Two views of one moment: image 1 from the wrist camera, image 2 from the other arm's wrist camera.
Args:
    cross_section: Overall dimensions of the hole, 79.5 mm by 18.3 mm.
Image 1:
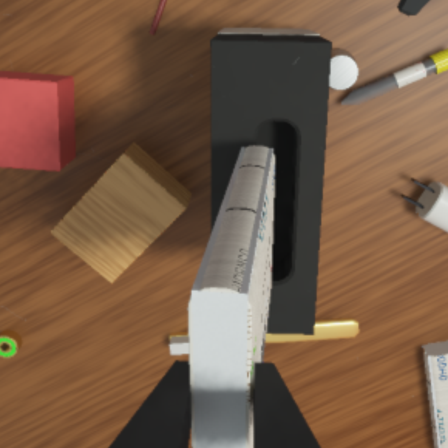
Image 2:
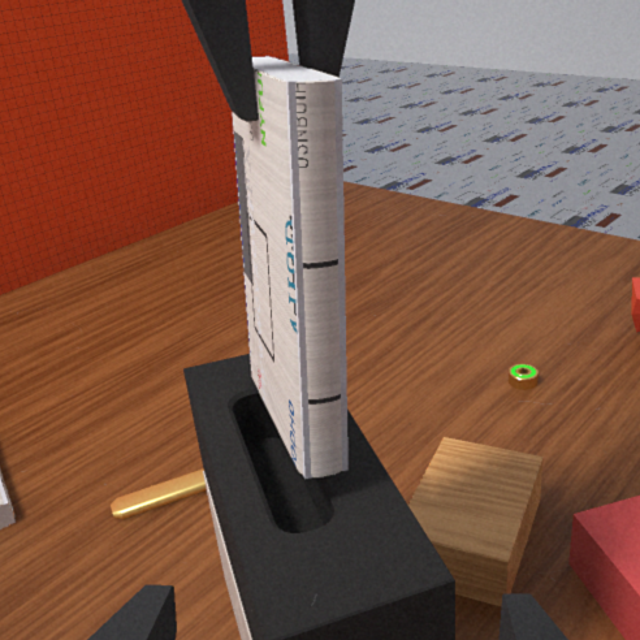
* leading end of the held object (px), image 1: (255, 225)
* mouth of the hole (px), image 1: (274, 205)
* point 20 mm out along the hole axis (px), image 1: (276, 222)
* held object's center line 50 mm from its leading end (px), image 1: (244, 284)
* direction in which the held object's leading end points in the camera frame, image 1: [0.10, -0.35, 0.93]
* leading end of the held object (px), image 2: (294, 415)
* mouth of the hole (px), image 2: (277, 450)
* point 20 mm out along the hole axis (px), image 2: (270, 400)
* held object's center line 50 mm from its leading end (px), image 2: (287, 278)
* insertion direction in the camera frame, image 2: [0.06, 0.88, 0.48]
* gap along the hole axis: 0.007 m
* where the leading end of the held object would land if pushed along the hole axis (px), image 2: (296, 431)
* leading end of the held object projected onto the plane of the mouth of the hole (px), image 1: (255, 220)
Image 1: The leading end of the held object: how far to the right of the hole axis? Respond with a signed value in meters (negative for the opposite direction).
-0.009
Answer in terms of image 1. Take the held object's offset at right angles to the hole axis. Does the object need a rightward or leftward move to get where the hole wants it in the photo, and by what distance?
Rightward, 9 mm
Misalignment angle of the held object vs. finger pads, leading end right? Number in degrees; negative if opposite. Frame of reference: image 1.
5
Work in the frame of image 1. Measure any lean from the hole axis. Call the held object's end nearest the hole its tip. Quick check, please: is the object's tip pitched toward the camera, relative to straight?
Yes
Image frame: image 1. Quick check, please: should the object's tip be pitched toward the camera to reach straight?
No
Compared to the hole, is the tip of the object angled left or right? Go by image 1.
Right.
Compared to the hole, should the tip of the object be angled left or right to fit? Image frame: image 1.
Left.
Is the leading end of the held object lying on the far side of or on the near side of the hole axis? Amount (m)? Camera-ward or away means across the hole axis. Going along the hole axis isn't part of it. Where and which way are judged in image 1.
far side, 0.007 m
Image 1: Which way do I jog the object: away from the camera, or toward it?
toward
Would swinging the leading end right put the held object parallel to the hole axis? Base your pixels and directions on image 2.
yes
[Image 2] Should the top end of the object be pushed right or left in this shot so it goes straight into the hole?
Left.
